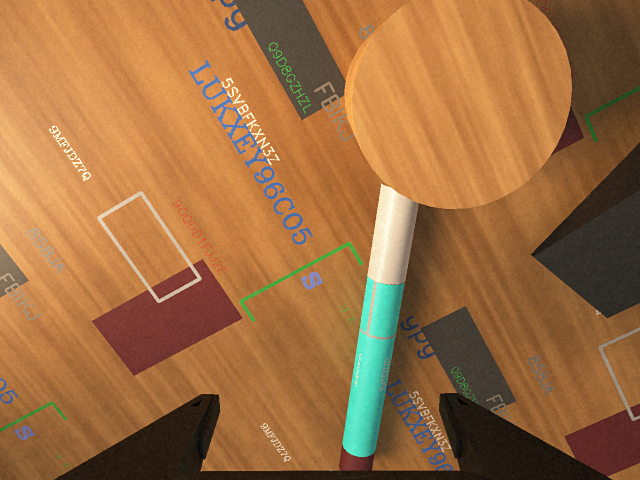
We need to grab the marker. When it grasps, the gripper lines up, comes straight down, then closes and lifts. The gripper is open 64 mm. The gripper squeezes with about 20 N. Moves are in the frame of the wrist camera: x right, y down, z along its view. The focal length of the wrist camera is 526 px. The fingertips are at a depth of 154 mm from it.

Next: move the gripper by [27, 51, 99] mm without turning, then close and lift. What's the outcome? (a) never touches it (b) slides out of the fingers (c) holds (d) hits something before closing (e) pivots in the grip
c

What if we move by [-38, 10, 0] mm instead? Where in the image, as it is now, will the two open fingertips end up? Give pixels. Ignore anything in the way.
[90, 437] and [308, 437]

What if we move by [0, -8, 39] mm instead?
[240, 346] and [414, 345]
